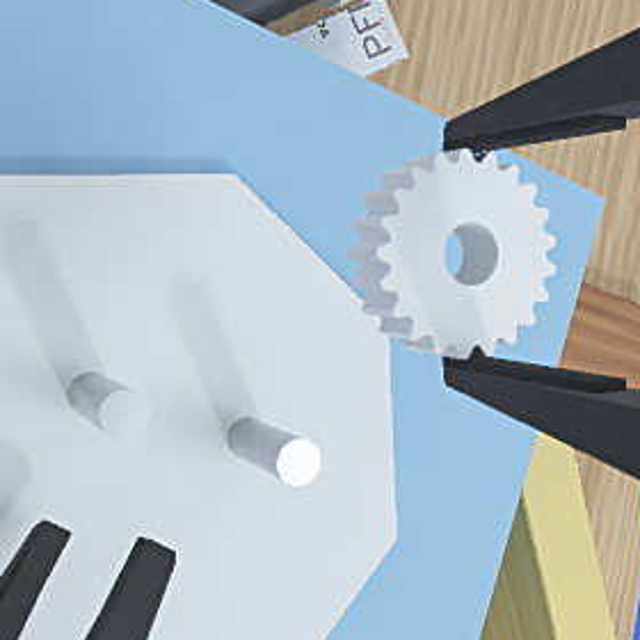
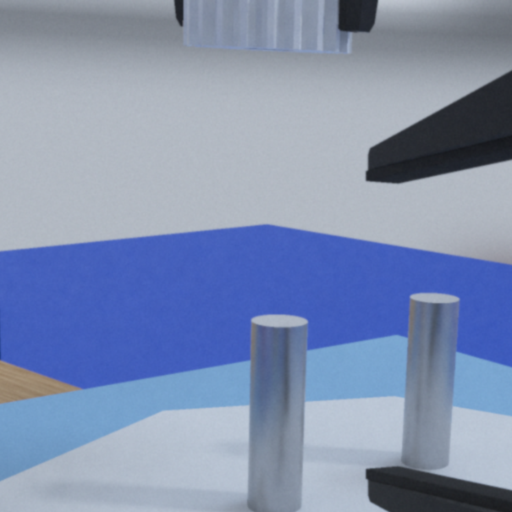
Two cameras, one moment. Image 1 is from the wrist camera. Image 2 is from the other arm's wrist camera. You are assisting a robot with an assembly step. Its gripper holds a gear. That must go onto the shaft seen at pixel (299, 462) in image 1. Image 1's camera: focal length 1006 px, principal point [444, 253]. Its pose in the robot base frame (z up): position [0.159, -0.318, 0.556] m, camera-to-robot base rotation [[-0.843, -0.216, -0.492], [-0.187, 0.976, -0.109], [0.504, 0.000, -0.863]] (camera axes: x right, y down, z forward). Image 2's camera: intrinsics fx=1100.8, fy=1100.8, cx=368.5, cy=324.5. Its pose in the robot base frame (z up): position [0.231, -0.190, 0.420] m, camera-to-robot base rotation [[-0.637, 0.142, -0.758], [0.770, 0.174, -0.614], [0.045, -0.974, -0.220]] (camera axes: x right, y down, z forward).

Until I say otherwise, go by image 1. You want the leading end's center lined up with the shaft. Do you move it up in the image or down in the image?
down
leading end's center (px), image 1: [437, 254]
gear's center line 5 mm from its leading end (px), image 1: [454, 254]
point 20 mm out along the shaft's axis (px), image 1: [345, 484]
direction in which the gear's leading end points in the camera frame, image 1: [-0.50, 0.00, 0.86]
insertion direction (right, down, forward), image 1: [-0.50, 0.00, 0.86]
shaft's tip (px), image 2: [434, 297]
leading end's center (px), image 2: [267, 49]
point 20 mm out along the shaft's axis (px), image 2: [441, 178]
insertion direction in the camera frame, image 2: [-0.04, 0.97, 0.22]
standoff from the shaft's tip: 39.8 mm
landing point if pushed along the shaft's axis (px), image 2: [262, 266]
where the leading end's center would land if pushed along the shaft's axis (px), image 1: [330, 254]
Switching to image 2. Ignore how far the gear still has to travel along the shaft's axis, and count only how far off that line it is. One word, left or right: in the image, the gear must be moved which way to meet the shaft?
right
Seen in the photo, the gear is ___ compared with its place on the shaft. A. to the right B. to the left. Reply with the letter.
B
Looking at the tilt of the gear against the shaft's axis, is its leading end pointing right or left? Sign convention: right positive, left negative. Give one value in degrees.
0.0
